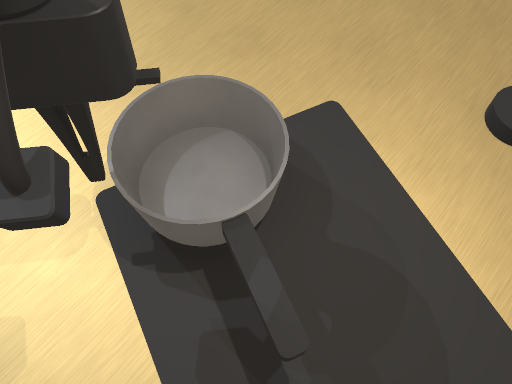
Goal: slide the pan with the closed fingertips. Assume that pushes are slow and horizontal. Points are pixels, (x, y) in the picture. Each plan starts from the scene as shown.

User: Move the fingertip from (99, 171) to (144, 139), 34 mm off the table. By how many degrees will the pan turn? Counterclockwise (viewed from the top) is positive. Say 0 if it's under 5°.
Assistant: -21

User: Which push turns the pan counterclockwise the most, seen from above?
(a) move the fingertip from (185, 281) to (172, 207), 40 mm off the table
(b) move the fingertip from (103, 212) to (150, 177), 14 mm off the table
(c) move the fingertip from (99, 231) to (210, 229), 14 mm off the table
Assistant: (c)

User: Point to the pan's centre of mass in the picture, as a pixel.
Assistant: (205, 173)

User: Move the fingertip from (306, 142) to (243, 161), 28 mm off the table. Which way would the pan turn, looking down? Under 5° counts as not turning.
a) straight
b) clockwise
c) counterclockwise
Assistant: a

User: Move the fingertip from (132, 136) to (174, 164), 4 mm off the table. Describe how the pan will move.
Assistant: It slides along with almost no turn.

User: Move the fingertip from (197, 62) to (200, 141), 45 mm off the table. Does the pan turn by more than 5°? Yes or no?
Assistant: No

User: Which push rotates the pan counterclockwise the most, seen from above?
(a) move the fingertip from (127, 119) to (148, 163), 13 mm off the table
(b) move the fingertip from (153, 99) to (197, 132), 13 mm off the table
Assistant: (a)
